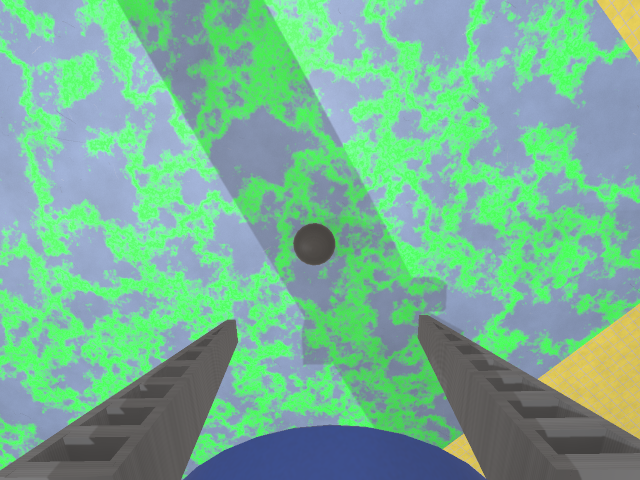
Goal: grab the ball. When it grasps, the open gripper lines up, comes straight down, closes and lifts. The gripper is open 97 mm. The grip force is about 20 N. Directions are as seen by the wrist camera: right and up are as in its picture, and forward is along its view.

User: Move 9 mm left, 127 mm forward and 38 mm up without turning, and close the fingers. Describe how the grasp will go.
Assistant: It's held firmly, and lifts cleanly.
